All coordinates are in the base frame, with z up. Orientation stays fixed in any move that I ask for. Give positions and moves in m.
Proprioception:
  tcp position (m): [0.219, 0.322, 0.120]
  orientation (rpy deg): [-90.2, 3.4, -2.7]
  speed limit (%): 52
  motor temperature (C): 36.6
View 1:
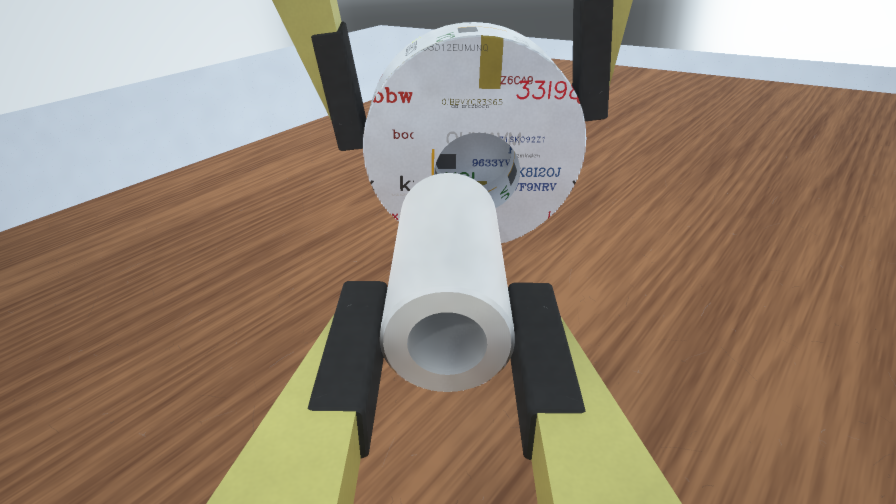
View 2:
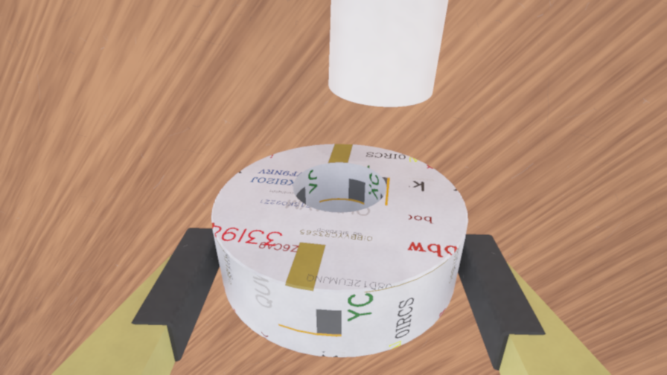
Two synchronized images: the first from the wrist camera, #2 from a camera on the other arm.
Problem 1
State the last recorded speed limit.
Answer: 52%
